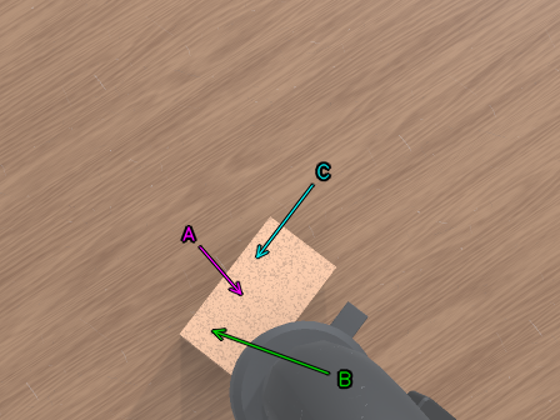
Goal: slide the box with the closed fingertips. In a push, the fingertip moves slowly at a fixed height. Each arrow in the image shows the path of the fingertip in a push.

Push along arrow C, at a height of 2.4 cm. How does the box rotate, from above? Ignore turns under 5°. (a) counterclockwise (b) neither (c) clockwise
a
